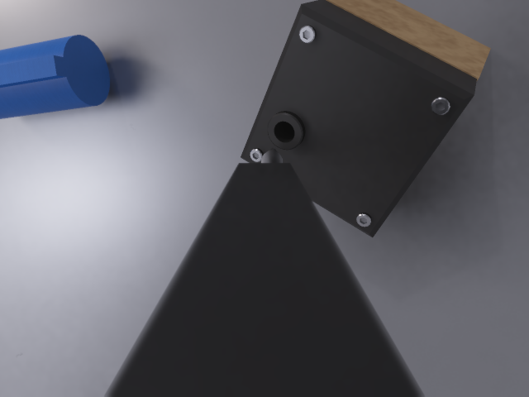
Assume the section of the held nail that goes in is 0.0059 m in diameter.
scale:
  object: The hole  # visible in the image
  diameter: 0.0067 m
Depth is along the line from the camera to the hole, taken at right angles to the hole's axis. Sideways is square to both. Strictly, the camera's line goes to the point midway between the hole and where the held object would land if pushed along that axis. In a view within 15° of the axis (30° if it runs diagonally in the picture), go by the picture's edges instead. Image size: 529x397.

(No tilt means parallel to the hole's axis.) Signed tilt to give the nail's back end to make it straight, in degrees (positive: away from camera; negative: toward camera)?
+16°

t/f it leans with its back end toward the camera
true

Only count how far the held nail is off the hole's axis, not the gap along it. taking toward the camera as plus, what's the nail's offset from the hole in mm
-5.4 mm

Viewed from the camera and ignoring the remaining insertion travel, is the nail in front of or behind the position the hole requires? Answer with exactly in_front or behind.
behind

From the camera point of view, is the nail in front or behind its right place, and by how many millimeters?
Behind, 5.4 mm

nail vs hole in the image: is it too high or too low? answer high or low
low

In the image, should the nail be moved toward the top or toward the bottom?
Top

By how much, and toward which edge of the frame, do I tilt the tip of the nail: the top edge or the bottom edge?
15° toward the bottom edge

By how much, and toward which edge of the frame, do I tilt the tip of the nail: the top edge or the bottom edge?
15° toward the bottom edge

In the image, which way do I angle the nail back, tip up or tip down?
Tip down
